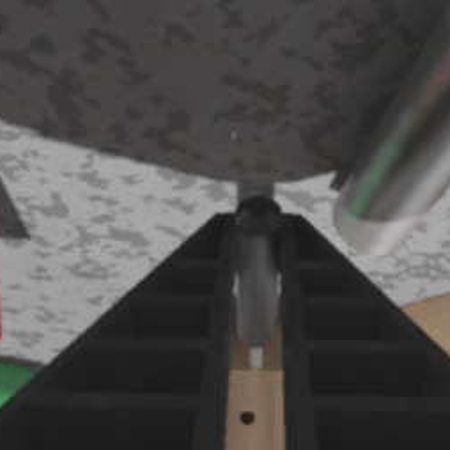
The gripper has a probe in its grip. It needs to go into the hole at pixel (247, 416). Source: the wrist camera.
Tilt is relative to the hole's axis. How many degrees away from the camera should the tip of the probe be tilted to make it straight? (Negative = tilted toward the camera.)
5°

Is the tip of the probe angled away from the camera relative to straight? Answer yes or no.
no

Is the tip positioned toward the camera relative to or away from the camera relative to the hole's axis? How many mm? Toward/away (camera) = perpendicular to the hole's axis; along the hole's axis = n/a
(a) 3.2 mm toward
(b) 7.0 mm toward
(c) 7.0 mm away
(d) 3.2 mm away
c

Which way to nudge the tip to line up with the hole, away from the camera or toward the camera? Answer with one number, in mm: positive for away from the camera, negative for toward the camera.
-7.0

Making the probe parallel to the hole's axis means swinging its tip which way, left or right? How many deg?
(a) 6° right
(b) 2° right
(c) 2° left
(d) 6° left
c

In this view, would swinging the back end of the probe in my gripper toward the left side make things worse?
Yes

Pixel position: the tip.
(256, 370)

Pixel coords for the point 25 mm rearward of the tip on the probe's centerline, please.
(257, 317)

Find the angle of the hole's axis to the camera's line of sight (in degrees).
14°

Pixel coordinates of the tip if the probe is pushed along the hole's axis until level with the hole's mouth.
(254, 385)
